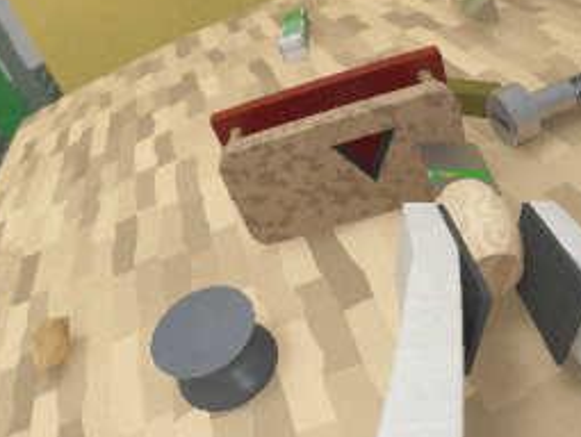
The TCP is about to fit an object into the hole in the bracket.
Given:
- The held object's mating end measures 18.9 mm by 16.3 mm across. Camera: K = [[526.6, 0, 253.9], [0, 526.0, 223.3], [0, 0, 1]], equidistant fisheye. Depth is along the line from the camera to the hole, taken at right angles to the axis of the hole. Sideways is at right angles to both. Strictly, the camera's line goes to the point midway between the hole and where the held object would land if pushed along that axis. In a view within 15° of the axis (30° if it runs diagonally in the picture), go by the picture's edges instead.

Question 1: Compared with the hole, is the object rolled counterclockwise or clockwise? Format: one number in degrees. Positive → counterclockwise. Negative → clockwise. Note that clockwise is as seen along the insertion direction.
-18

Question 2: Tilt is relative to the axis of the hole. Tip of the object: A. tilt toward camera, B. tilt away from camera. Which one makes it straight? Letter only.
B

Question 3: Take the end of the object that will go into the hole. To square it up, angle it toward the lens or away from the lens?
Away from the lens

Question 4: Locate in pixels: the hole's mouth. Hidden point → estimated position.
(367, 152)

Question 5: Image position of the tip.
(443, 156)

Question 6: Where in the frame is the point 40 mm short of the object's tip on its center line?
(481, 250)

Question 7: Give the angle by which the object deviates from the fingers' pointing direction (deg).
12 deg

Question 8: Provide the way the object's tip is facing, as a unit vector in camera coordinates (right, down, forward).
[0.02, -0.68, 0.73]

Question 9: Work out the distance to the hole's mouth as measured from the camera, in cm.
16.8 cm

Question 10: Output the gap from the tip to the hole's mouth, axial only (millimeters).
8.6 mm

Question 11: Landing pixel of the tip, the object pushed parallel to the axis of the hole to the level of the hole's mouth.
(435, 142)
